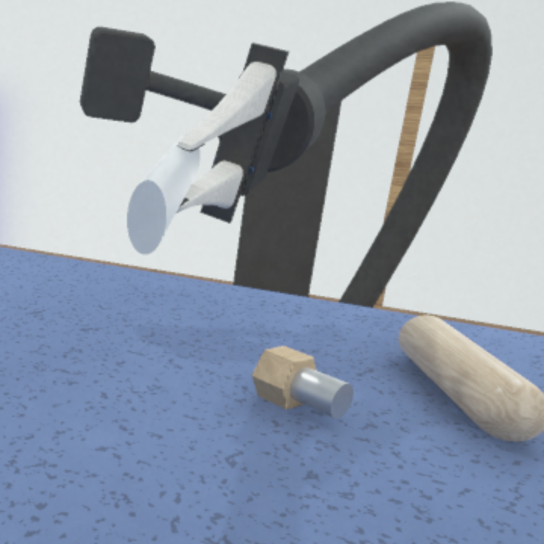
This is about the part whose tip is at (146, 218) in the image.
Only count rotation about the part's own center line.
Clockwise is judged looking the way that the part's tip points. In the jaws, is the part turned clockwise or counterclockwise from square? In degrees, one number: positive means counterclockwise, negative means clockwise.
-11
